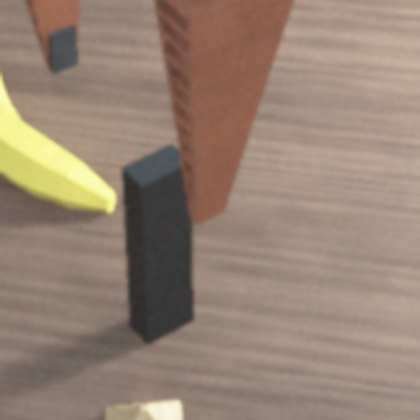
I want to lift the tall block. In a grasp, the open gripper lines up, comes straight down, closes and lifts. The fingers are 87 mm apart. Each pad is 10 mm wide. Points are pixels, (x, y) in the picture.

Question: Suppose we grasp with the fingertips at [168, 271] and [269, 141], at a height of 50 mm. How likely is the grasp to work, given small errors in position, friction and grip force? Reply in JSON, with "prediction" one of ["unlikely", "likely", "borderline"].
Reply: {"prediction": "unlikely"}
